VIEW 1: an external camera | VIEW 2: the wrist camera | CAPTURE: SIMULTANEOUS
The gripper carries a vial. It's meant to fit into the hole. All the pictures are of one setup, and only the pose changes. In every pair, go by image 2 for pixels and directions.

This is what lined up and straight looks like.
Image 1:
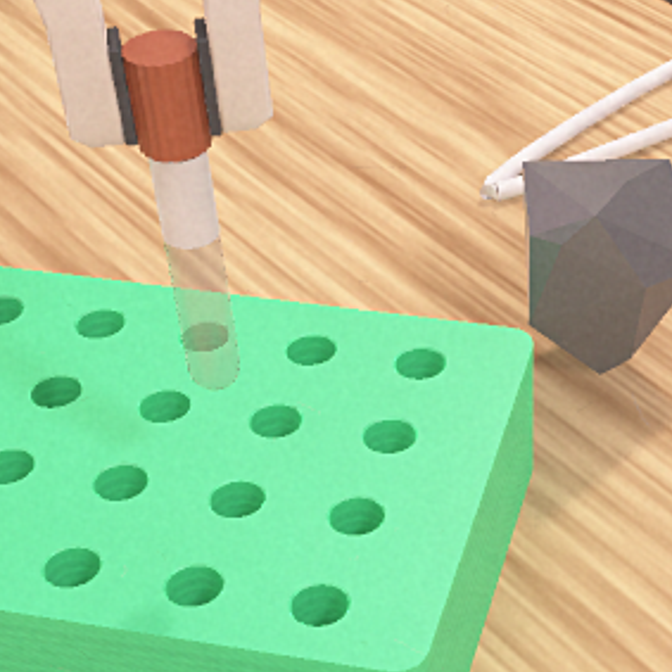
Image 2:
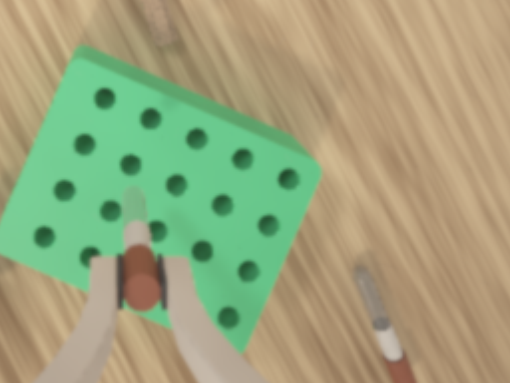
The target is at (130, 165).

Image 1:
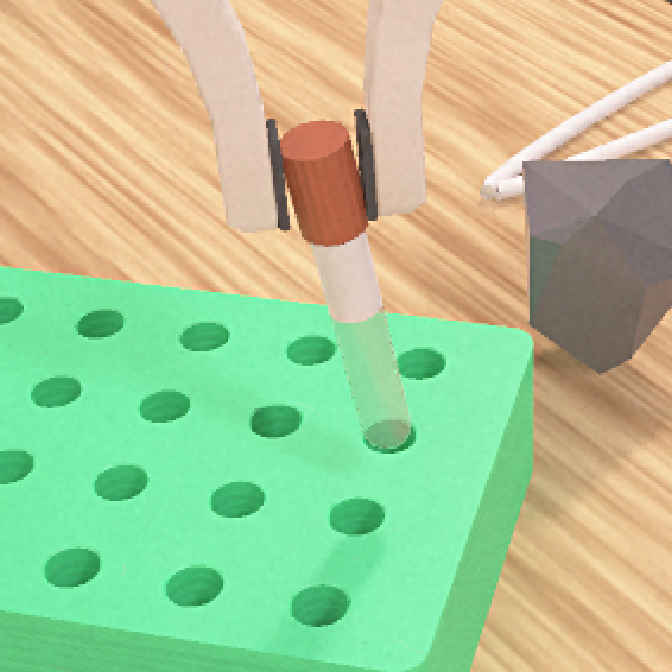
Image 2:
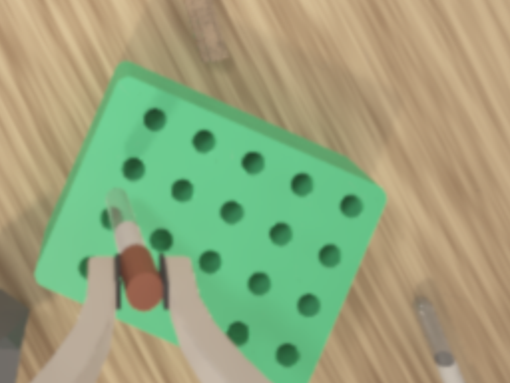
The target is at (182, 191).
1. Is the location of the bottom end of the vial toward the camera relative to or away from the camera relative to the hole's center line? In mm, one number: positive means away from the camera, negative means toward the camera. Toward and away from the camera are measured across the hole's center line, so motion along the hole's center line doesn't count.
-7
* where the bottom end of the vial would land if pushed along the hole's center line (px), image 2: (115, 182)

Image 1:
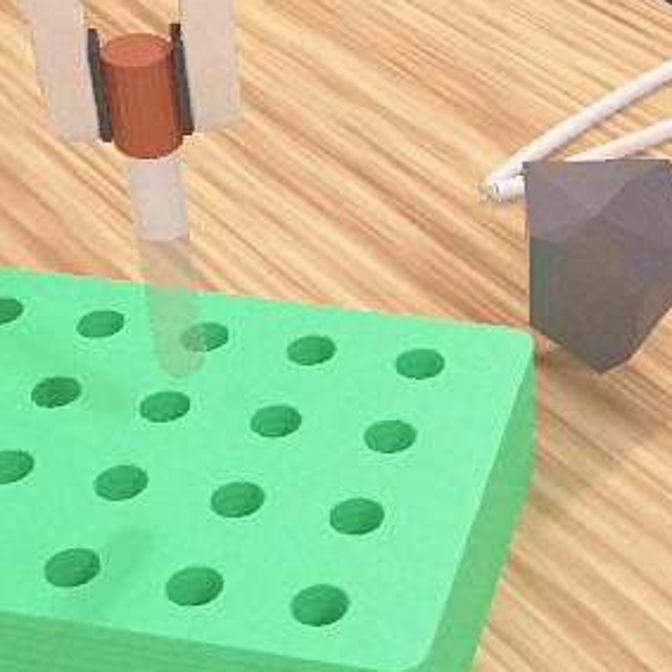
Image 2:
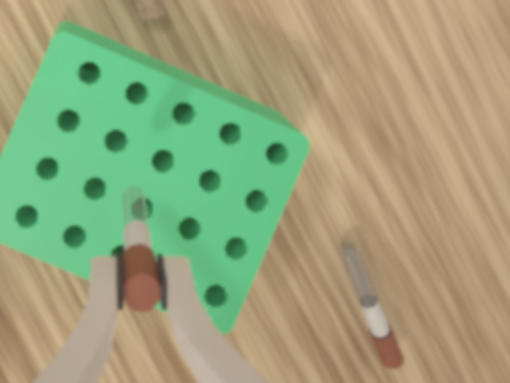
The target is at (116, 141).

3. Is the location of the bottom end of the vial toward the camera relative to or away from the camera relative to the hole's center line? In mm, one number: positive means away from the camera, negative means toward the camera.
13
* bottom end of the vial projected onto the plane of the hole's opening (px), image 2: (129, 171)

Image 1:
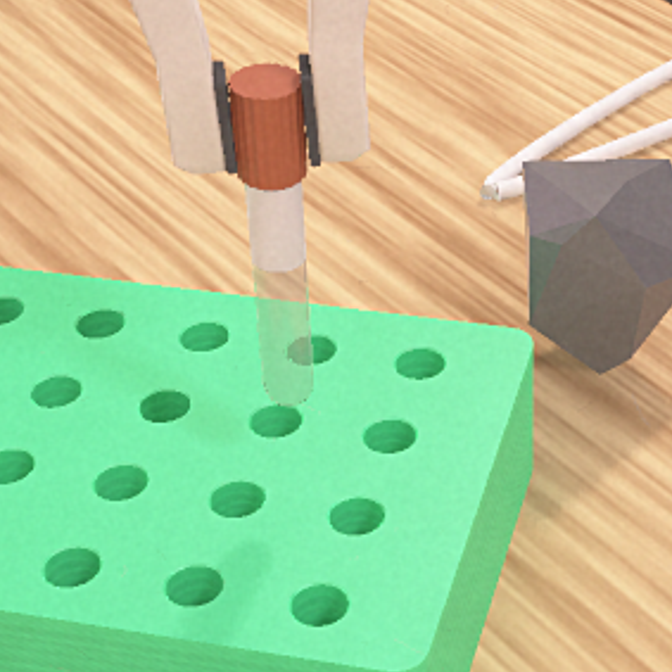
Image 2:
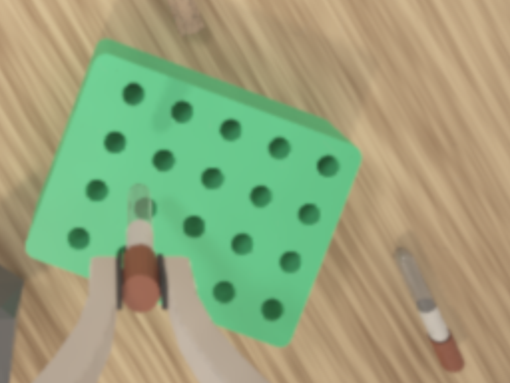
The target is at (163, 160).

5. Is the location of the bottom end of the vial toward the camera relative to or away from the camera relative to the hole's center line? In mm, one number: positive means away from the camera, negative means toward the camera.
2
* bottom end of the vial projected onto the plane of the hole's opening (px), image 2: (137, 170)

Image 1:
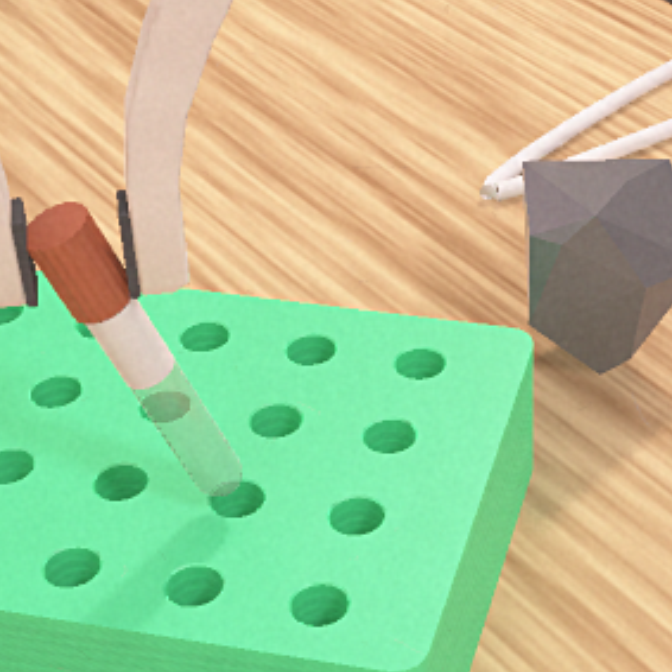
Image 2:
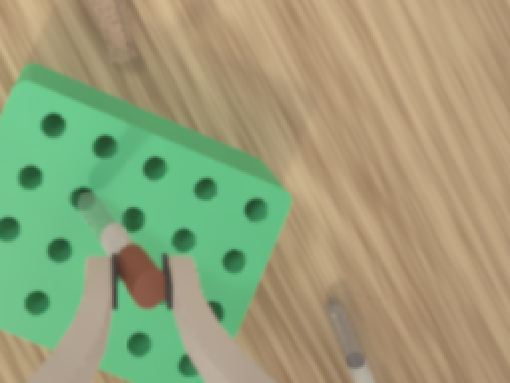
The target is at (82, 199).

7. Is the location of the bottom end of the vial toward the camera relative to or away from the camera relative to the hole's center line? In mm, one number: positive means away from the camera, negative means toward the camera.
-1
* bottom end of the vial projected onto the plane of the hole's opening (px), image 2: (85, 195)

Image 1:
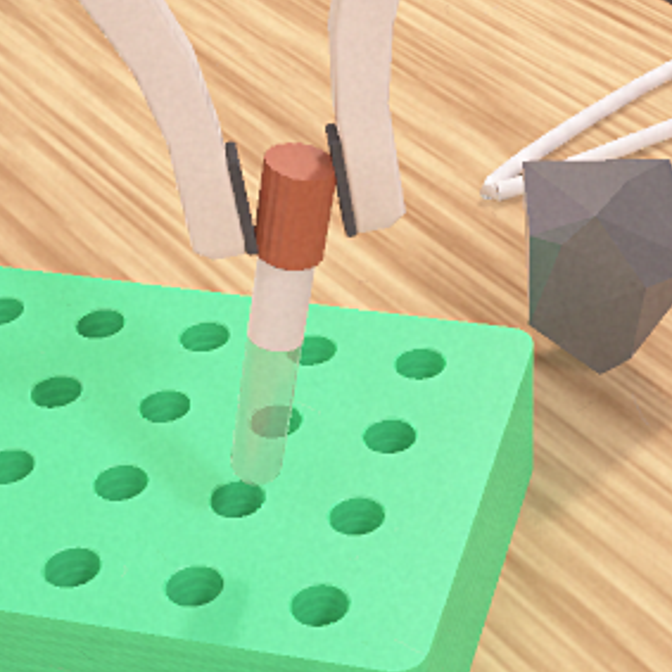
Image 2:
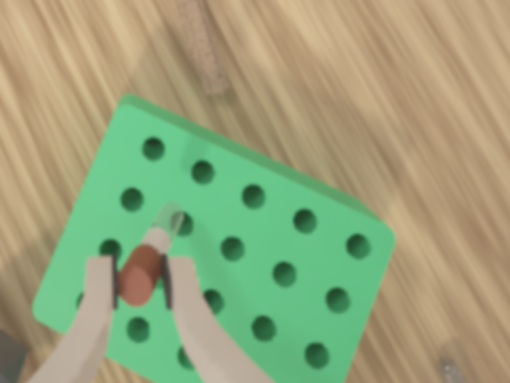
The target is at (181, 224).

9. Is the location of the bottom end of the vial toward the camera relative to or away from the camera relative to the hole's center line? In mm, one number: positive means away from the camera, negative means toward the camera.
-9
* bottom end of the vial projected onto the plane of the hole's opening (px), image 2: (172, 199)
